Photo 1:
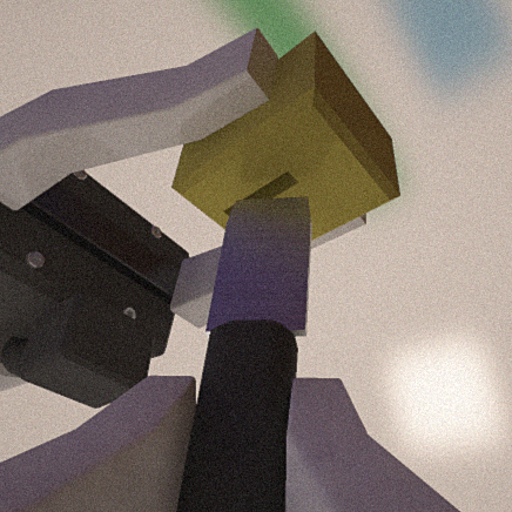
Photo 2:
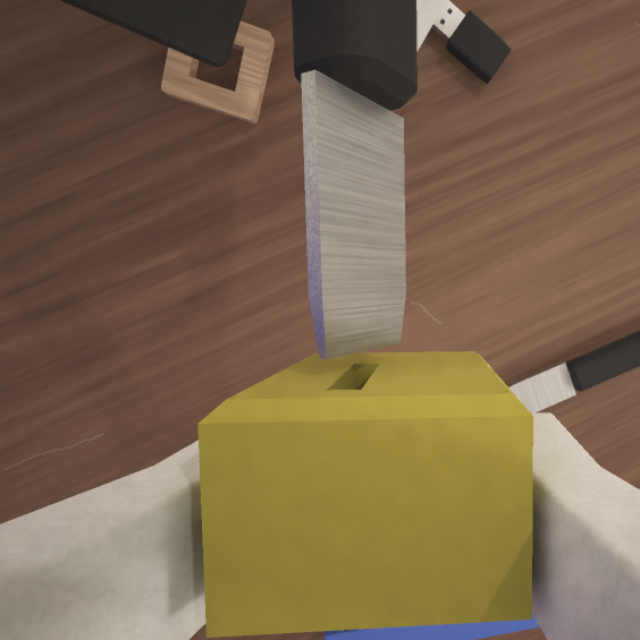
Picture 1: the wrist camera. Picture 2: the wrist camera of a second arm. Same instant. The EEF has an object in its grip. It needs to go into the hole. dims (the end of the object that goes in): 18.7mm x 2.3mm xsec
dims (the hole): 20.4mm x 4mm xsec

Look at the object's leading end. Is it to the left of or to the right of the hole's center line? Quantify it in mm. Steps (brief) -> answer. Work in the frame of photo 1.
Leading end at (272, 200), hole at (259, 197)
Gap along the axis ≈ 2.9 mm
Pushed straight in, it lands at (273, 191)
Its miss has a component of 12.7 px to the right
Scale that way ≈ 4.29 px/mm
Offset = 12.7 / 4.29 = 3.0 mm
So: 3.0 mm right
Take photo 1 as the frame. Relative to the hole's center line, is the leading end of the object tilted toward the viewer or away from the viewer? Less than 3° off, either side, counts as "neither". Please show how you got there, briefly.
Leading end at (272, 200)
50 mm back along its center line: (246, 409)
If it were straight, that would be at (254, 406)
The difference has a component of 3.0 px away from the viewer
At about 2.38 px/mm, that's 3.0 / 2.38 = 1.3 mm
Its tail end leans asin(1.3 / 50) = 1° that way, so its leading end points toward the viewer
So: neither
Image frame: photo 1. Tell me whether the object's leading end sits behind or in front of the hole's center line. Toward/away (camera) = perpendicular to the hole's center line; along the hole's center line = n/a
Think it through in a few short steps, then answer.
Photo 1: leading end at (272, 200), hole at (259, 197)
Photo 2: leading end at (364, 350), hole at (357, 374)
Let g be the gap along the axis, d the offset away from photo 1's camera, and s the offset to the right in photo 1
s ≈ 3.0 mm
In photo 1 it looks 0.2 mm out along the axis: 0.67 g + 0.74 d - 0.01 s = 0.2
In photo 2 it looks 3.5 mm out along the axis: 0.99 g - 0.14 d + 0.1 s = 3.5
Solving: g = 2.9 mm, d = -2.3 mm
So: in front
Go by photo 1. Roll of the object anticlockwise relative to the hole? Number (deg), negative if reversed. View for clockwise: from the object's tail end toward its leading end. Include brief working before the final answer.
Across its leading end, its midline runs from (236, 201) to (308, 198)
Matched to the hole, that would run from (245, 215) to (300, 184)
So it's rolled about 31° clockwise
So: -31
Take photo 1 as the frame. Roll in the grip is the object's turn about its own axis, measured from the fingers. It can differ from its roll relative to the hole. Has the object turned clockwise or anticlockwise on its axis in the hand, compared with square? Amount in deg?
6° anticlockwise
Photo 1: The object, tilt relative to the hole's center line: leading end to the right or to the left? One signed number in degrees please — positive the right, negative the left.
1
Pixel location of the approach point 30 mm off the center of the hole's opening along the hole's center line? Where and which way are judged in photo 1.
(248, 300)
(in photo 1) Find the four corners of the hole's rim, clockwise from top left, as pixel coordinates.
(222, 211), (287, 171), (298, 182), (234, 220)
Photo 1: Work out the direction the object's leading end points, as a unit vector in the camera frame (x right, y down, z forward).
[0.04, -0.81, 0.58]
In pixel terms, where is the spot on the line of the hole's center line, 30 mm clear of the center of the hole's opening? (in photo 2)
(353, 154)
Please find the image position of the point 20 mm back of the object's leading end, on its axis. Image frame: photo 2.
(361, 211)
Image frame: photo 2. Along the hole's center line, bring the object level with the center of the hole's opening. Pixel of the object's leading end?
(364, 370)
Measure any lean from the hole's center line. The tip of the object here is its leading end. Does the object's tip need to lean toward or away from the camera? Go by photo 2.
It needs to lean toward the camera.
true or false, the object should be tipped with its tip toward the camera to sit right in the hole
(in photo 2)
true
